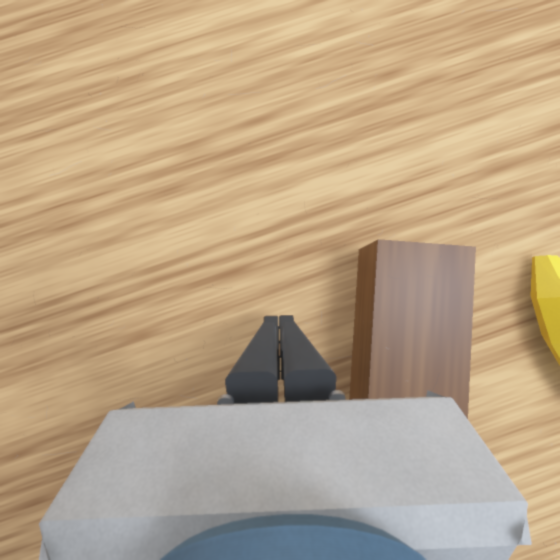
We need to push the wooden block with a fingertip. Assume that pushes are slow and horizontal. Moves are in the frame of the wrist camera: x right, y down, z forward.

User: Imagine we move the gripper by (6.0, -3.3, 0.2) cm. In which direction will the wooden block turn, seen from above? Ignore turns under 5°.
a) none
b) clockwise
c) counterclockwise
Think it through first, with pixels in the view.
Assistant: The push goes from (279, 329) to (396, 263).
In the view, it goes mostly right.
The center of mass is at (406, 336).
The push's line passes above the center of mass.
Pushing right, above the center of mass, turns it clockwise.
Answer: b

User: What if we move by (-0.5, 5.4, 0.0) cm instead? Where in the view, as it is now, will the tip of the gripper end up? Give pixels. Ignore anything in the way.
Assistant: (268, 436)

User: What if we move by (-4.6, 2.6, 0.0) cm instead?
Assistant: (188, 380)
